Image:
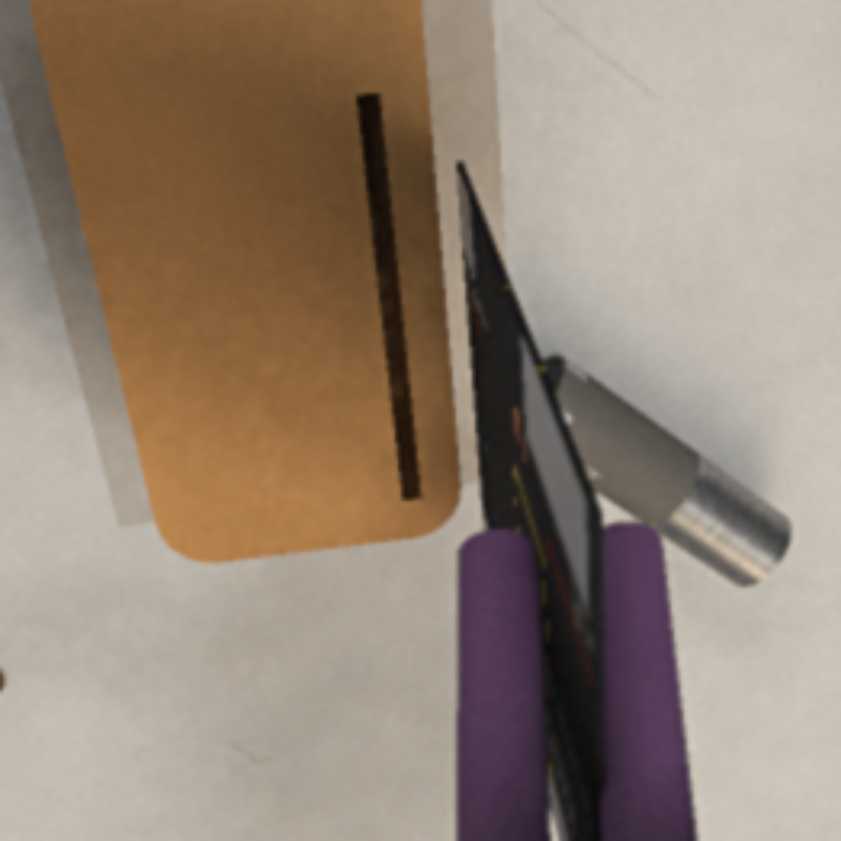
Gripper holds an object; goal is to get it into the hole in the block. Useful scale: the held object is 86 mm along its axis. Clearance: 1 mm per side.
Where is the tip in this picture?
(474, 366)

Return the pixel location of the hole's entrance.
(392, 316)

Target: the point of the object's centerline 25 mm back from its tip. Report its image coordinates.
(500, 453)

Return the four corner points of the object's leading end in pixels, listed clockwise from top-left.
(456, 172), (463, 172), (489, 530), (482, 531)

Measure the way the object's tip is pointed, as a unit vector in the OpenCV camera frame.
[-0.12, -0.59, 0.80]

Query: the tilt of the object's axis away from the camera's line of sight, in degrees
25°

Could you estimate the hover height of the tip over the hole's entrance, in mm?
3 mm

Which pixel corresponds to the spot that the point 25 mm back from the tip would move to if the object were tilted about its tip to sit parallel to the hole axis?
(500, 454)

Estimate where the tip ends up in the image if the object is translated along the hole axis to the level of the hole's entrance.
(471, 357)

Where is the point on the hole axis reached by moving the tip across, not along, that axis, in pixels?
(393, 325)

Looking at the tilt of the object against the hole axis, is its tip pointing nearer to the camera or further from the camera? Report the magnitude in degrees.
0°

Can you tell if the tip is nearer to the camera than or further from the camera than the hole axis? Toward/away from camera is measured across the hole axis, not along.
Further

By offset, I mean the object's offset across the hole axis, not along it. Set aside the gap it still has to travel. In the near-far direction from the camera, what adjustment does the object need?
Move it nearer the camera.
